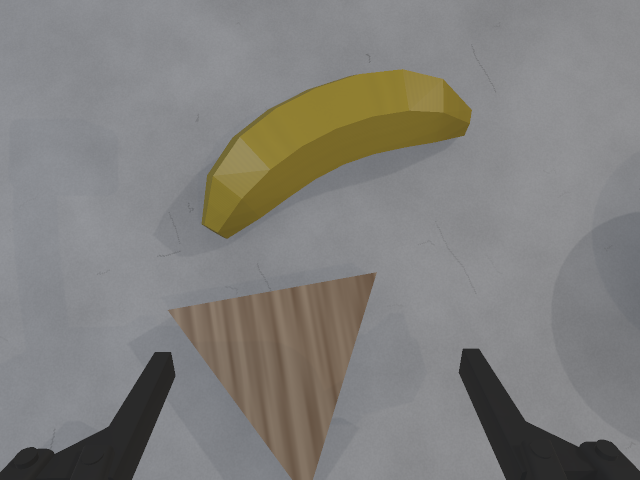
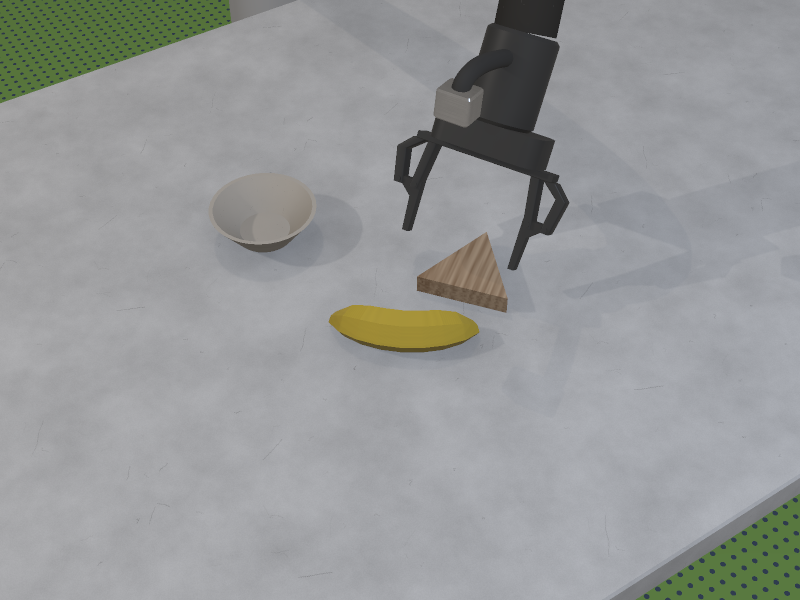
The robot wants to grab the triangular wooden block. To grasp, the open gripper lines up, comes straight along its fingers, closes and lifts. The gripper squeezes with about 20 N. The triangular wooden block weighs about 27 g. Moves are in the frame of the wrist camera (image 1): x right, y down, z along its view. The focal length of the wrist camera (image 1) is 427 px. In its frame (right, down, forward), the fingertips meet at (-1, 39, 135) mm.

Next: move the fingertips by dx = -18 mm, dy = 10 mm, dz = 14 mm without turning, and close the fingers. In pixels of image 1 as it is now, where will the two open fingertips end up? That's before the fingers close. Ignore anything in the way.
(135, 379) and (395, 376)

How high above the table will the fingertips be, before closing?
16 mm

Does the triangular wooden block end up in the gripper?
No.
